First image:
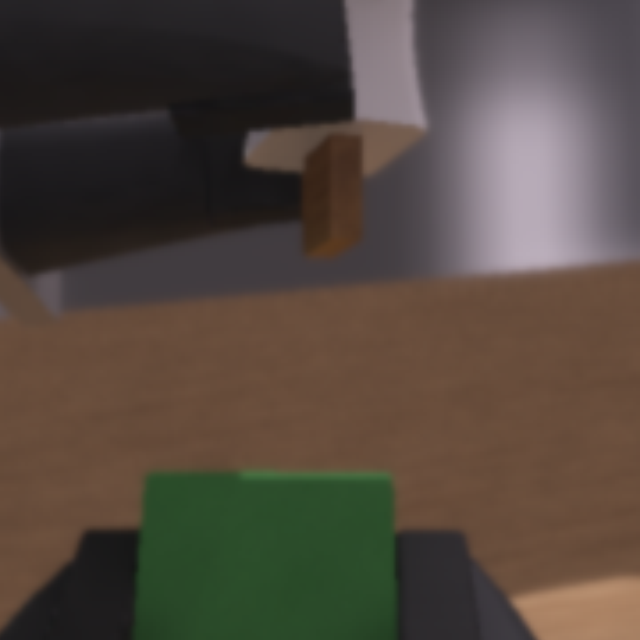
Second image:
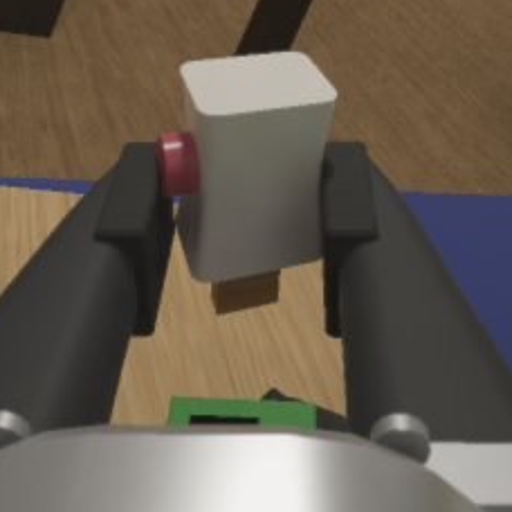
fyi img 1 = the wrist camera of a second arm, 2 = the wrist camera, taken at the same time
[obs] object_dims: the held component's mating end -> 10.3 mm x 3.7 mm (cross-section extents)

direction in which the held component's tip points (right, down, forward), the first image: [0.00, 0.92, -0.39]
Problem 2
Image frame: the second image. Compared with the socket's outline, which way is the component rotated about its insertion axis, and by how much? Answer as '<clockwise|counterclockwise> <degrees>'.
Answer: counterclockwise 20.7
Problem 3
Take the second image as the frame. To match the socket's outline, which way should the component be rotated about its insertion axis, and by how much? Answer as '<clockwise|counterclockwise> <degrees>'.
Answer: clockwise 20.7
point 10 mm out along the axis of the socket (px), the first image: (330, 384)
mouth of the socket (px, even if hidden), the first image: (330, 483)
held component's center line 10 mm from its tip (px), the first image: (331, 162)
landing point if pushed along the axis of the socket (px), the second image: (241, 430)
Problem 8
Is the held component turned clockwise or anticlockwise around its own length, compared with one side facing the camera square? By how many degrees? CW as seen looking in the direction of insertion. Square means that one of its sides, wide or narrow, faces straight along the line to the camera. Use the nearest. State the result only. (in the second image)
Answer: anticlockwise, 19.3°
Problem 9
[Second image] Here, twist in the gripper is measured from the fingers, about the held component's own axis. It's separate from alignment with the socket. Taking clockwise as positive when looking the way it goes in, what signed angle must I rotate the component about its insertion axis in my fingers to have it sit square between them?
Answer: 20.9°
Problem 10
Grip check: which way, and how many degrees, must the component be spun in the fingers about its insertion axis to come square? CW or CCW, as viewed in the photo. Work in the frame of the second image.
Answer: CW 20.9°
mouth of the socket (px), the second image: (223, 430)
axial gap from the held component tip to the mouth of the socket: 24.3 mm
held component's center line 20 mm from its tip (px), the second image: (250, 187)
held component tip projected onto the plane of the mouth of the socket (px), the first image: (331, 481)
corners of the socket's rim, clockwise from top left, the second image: (190, 414), (259, 417), (257, 446), (185, 443)
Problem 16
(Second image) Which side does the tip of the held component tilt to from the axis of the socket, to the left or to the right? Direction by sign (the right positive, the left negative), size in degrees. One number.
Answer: -1.7
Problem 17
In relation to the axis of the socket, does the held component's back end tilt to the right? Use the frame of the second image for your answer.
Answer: yes
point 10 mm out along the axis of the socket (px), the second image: (224, 378)
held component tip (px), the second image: (244, 300)
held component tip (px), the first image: (331, 248)
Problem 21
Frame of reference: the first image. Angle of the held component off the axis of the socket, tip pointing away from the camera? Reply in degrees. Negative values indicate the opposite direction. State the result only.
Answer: 1.7
